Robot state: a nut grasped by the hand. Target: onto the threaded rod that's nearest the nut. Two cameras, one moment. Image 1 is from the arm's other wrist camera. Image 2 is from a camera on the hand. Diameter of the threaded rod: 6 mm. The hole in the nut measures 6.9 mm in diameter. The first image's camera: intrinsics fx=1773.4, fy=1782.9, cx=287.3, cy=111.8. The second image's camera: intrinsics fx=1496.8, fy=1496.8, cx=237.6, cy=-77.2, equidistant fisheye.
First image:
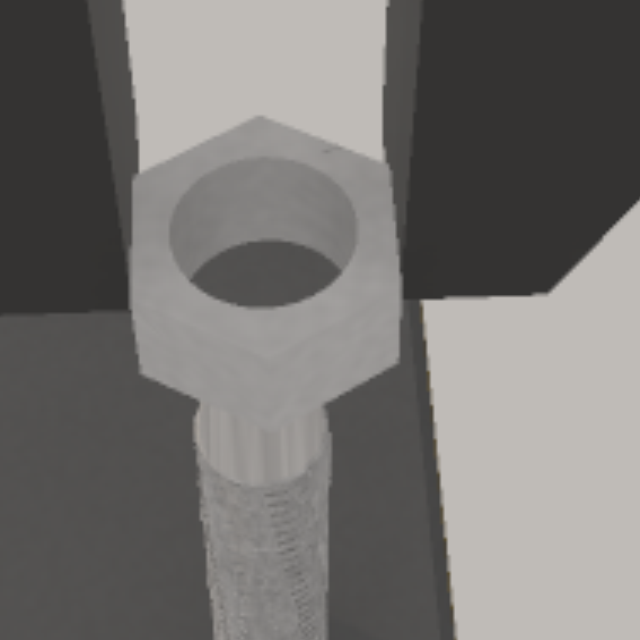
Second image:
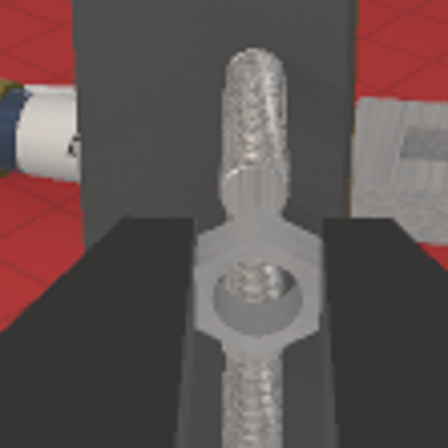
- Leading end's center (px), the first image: (267, 311)
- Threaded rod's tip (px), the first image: (261, 424)
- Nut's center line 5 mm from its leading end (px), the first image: (263, 231)
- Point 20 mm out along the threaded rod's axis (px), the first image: (248, 133)
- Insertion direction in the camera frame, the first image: [0.01, 0.63, 0.77]
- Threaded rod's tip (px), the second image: (253, 194)
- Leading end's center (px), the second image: (258, 265)
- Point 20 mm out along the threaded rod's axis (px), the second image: (252, 331)
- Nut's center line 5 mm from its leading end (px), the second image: (257, 298)
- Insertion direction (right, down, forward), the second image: [0.02, -0.34, 0.94]
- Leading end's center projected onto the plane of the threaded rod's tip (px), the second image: (259, 202)
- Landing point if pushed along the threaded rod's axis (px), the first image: (272, 438)
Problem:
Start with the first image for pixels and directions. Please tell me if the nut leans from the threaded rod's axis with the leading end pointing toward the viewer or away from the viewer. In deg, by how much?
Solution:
2° toward
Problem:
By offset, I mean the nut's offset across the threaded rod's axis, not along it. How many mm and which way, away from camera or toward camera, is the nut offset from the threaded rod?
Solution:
1 mm toward the camera.
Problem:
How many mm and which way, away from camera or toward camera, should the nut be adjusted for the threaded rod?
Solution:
1 mm away from the camera.
